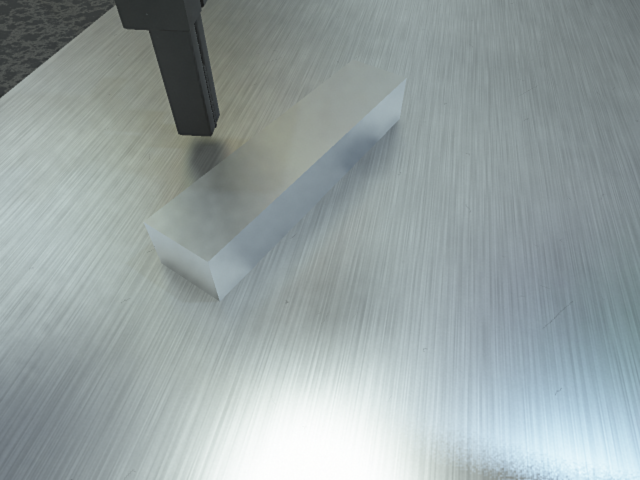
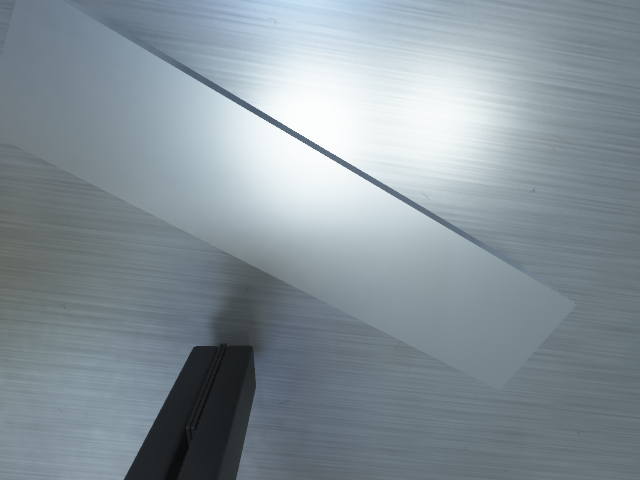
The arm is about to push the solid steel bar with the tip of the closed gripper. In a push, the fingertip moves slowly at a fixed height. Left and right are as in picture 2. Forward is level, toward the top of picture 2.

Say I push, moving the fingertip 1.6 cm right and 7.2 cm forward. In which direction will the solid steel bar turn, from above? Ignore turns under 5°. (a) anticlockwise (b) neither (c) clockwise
c
